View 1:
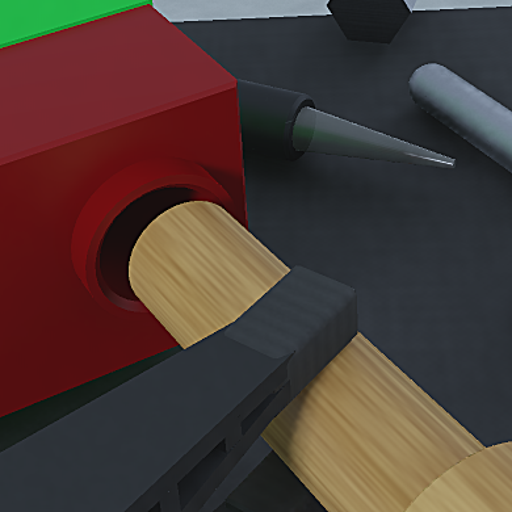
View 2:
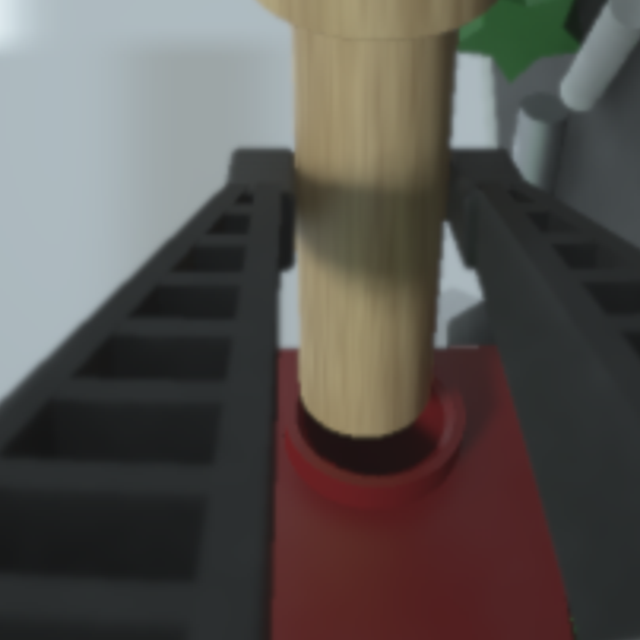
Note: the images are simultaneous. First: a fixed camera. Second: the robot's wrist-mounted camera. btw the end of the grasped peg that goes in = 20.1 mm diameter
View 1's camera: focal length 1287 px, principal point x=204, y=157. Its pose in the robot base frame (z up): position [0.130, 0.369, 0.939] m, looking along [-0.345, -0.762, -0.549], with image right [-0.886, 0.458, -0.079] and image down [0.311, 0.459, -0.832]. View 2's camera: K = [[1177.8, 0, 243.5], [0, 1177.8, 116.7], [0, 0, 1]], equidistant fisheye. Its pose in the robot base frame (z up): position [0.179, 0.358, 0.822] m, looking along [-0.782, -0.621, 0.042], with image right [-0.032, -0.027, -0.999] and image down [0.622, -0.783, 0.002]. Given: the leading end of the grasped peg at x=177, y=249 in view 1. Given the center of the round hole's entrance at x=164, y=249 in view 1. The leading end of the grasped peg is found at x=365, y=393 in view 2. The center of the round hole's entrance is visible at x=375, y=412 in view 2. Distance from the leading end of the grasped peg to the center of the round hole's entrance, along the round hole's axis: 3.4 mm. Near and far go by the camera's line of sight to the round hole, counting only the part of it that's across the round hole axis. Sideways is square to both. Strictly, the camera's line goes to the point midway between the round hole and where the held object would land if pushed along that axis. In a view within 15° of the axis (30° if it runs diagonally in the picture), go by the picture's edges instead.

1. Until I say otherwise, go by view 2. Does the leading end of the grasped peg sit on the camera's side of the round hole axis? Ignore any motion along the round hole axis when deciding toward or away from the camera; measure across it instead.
no
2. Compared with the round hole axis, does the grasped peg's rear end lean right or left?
left
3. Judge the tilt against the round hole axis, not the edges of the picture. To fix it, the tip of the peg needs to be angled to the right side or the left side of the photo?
It needs to be angled to the left side.
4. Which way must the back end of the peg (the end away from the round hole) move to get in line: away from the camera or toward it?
Toward it
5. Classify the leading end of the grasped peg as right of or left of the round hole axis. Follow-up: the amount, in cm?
left, 0.2 cm
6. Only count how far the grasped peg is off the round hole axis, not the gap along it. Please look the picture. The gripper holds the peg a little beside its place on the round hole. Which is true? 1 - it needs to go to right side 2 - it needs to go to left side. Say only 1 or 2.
1
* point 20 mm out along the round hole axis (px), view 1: x=220, y=315
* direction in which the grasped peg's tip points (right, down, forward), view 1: [-0.49, -0.43, 0.76]
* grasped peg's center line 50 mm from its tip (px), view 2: x=373, y=135
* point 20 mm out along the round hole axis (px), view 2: x=382, y=328
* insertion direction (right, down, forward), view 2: [0.03, 0.78, 0.62]
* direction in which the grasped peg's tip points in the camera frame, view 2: [0.05, 0.81, 0.59]
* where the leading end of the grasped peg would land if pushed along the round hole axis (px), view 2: x=364, y=407
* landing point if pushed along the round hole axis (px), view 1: x=168, y=239
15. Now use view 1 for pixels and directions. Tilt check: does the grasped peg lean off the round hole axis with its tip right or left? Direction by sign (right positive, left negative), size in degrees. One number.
-2.6
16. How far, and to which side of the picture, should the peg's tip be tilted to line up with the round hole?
2.6° to the right
